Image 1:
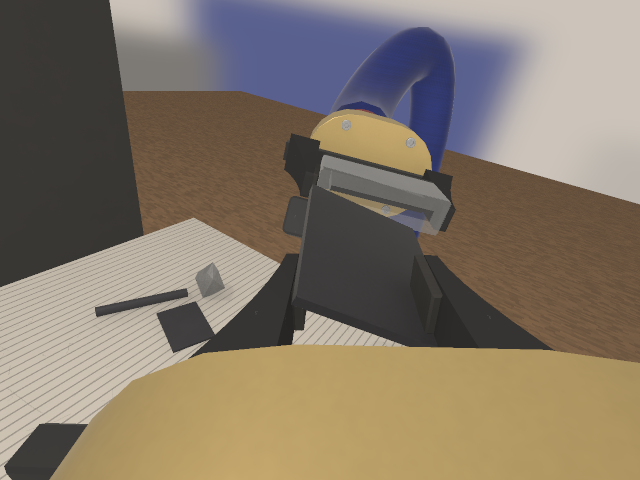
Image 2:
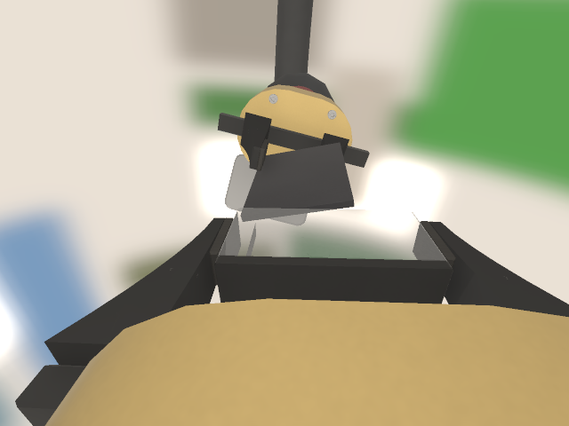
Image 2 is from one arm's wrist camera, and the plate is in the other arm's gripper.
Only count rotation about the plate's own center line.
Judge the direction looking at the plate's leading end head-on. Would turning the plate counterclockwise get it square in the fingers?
no

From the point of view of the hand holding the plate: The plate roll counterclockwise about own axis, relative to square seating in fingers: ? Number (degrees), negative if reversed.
-25

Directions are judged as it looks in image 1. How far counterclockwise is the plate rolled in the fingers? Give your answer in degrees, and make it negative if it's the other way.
-25
